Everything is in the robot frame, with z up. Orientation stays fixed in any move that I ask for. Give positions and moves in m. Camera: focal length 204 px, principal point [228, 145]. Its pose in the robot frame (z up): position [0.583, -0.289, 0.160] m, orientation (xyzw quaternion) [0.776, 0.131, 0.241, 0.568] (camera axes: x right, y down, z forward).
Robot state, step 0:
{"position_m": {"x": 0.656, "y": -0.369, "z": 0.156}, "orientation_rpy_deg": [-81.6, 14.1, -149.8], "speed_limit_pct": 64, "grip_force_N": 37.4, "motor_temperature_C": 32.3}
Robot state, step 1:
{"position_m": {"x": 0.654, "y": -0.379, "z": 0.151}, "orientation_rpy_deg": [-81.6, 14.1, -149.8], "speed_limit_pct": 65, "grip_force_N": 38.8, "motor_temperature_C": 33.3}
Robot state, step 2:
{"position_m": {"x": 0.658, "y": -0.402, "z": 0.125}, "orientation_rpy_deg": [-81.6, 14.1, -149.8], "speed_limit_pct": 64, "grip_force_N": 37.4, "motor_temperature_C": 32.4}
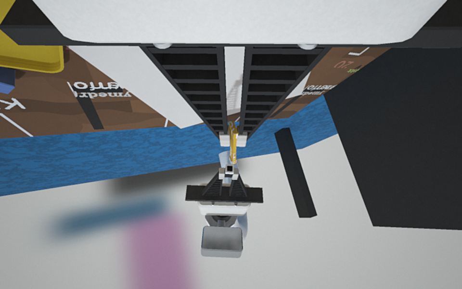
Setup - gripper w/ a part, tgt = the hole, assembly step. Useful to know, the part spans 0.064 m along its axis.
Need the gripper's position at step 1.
{"x": 0.654, "y": -0.379, "z": 0.151}
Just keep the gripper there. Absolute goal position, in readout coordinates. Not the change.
{"x": 0.658, "y": -0.402, "z": 0.125}
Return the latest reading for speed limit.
64%
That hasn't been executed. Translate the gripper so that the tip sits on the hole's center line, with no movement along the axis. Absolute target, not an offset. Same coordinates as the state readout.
{"x": 0.659, "y": -0.402, "z": 0.121}
